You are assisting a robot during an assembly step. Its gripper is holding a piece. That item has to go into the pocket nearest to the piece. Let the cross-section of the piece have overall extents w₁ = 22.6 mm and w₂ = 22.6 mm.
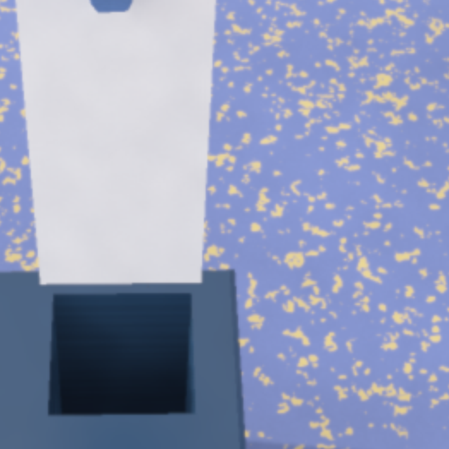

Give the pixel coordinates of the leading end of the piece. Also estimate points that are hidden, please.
[121, 223]
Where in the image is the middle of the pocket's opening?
[122, 352]
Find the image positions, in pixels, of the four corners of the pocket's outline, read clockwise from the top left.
[53, 294], [191, 292], [195, 413], [47, 415]
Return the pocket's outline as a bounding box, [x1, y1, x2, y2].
[47, 292, 195, 415]
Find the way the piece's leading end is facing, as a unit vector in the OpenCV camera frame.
[-0.03, 0.68, 0.73]
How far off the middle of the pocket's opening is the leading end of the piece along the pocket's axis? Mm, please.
33.7 mm
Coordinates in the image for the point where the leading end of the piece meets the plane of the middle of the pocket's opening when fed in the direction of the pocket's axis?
[122, 350]
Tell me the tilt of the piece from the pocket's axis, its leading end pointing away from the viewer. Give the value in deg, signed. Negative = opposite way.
0
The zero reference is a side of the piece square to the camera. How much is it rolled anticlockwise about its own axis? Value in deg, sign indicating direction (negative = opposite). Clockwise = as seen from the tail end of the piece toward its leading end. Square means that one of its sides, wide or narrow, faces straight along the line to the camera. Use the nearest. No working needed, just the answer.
-1
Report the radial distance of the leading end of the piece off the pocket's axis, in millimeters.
0.2 mm
